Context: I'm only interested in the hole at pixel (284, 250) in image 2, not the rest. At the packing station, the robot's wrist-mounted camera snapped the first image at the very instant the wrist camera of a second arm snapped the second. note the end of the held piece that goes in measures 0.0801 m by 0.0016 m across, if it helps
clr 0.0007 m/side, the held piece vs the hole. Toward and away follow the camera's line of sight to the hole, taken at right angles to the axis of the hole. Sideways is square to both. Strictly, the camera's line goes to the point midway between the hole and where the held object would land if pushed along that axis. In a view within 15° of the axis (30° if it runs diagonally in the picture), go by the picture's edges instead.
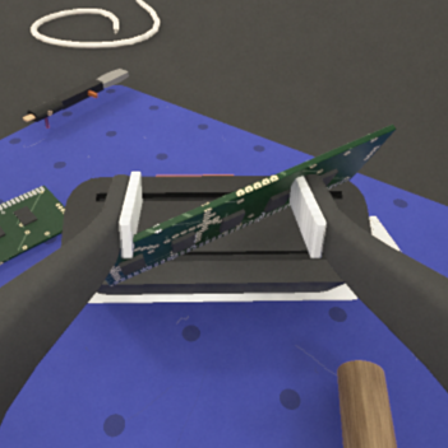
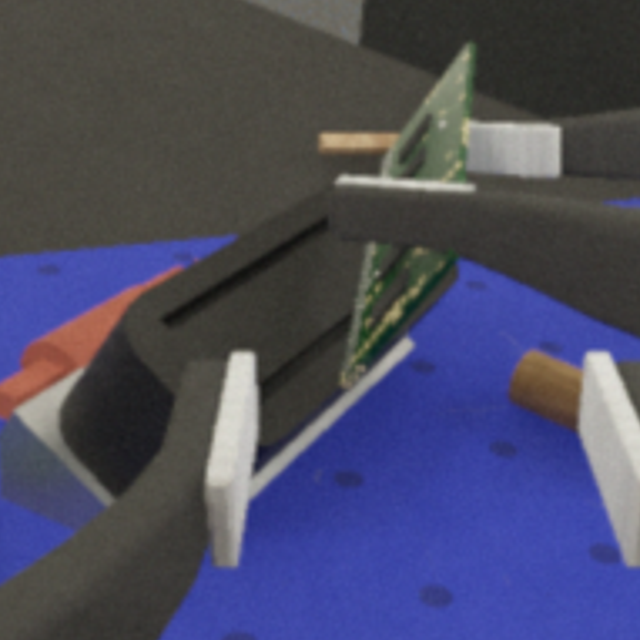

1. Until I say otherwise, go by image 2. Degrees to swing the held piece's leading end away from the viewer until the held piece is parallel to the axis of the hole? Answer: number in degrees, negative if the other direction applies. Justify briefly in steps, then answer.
If it were straight, the held piece would be seen about 57° from end-on
It's seen about 59° from end-on
Its rear end leans 59 - 57 = 2° away from the viewer, so its leading end points toward the viewer
=> 2

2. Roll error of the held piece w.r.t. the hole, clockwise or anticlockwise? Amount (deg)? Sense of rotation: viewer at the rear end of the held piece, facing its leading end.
Anticlockwise, 24 degrees

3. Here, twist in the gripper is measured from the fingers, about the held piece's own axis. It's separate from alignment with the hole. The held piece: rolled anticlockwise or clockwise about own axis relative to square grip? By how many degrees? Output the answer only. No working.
Anticlockwise, 25 degrees
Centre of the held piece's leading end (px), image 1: (236, 227)
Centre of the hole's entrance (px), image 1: (219, 196)
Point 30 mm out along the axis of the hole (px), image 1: (227, 161)
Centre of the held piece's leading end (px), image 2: (368, 256)
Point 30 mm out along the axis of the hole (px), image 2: (365, 145)
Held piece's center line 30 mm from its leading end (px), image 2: (455, 146)
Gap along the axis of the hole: 10.5 mm
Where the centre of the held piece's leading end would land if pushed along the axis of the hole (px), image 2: (339, 290)
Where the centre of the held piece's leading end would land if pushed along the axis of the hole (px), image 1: (232, 236)
